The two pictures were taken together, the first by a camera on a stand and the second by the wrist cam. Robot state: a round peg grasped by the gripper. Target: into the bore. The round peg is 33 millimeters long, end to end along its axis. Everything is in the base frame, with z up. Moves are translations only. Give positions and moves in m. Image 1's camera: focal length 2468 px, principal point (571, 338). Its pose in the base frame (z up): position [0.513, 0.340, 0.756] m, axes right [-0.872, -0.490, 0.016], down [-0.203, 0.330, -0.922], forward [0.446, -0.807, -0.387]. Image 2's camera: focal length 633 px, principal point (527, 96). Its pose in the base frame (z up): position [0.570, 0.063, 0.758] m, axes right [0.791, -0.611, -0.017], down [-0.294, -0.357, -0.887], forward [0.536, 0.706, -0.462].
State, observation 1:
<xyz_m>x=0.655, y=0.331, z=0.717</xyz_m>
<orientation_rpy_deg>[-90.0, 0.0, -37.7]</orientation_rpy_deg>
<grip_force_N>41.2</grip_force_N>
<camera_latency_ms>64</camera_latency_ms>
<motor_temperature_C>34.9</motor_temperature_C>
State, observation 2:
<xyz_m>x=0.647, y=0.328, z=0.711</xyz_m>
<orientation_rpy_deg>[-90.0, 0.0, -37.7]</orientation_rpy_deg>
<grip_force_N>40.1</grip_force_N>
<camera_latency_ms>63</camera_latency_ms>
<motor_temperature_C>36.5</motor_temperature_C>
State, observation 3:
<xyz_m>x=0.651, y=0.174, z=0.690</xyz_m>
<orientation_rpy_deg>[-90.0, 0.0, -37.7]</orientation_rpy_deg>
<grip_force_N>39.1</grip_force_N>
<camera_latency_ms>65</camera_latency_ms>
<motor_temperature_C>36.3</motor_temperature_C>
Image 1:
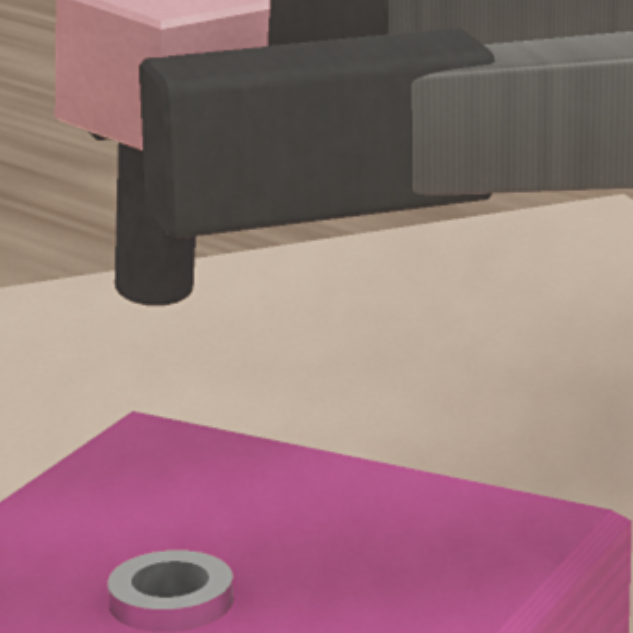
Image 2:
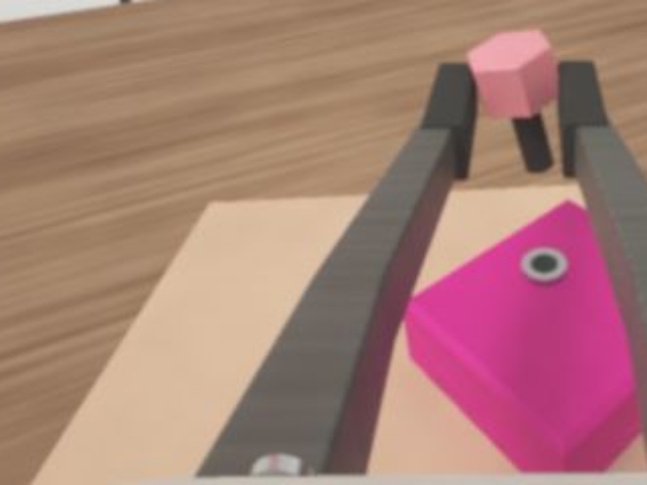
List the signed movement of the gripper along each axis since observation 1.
x=-0.004, y=-0.157, z=-0.027
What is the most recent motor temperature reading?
36.3 C
